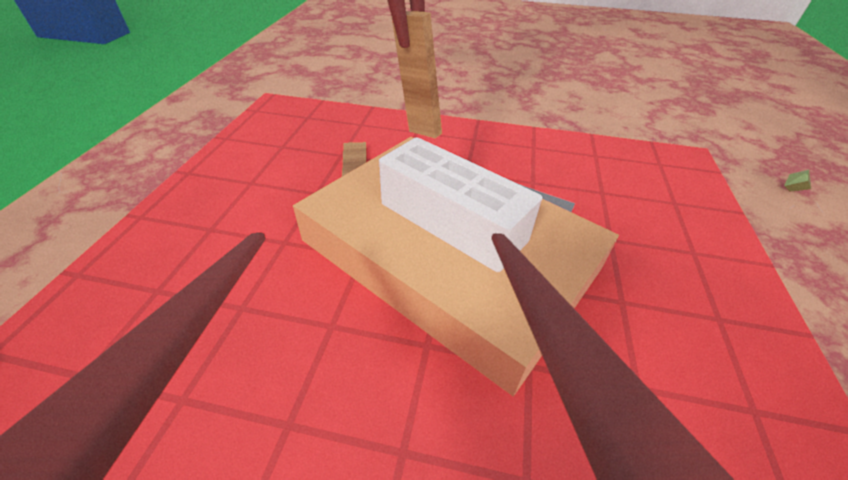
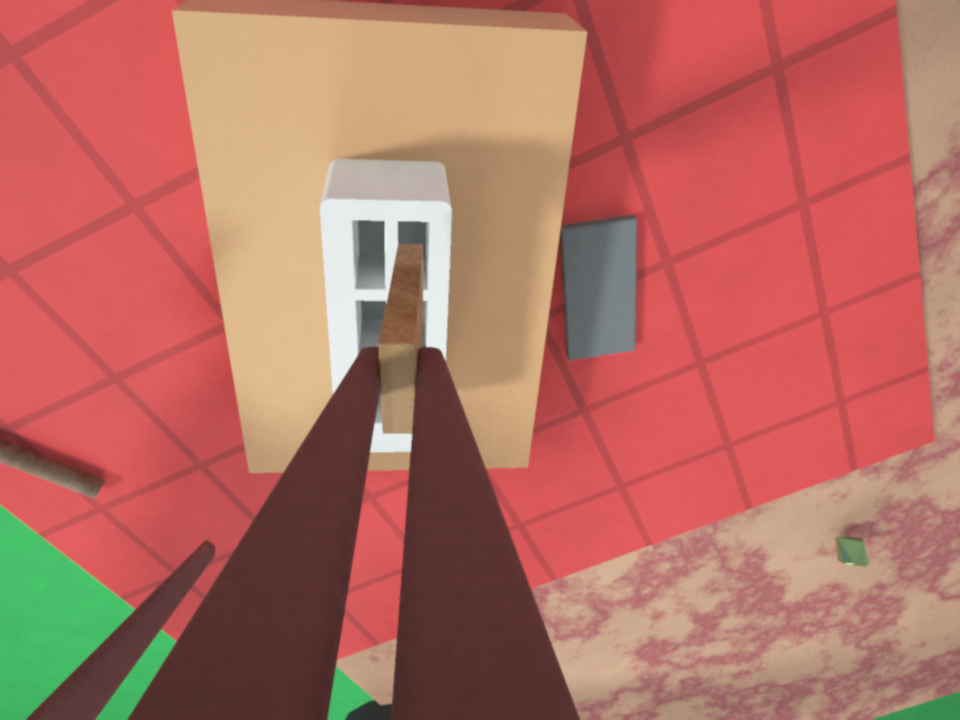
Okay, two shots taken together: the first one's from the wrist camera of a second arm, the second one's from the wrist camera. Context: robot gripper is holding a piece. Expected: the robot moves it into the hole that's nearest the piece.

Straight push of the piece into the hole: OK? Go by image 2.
Not yet. Swing the piece's back end 2.8° to the right and 8.5° further from the camera, pivoting on its leading end. Move the piece 1 mm to the right. Then push it straight in.
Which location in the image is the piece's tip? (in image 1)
(425, 132)
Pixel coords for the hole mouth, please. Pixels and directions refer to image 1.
(426, 153)
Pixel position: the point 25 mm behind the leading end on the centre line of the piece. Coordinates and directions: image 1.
(419, 87)
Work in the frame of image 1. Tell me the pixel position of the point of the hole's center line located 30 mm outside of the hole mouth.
(428, 104)
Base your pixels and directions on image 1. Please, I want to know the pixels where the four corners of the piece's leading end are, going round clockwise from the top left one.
(409, 131), (416, 126), (442, 133), (435, 138)
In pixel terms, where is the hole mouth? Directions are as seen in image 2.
(413, 256)
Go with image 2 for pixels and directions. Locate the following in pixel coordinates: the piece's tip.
(411, 279)
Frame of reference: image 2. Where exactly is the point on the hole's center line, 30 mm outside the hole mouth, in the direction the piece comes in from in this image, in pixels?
(415, 313)
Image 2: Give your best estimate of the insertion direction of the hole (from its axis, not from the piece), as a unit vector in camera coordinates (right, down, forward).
[-0.09, -0.57, 0.82]
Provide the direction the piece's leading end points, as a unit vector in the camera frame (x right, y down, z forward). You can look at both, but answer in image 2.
[-0.05, -0.44, 0.90]
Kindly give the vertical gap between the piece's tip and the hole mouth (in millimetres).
14
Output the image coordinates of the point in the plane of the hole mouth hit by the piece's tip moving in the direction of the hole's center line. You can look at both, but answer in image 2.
(410, 255)
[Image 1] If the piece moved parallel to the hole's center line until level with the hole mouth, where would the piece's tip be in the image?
(424, 153)
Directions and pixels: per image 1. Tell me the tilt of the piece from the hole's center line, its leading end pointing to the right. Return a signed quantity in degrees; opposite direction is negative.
8.5
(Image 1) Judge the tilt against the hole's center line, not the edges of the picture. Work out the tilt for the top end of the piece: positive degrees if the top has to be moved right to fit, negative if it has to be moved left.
+8.5°
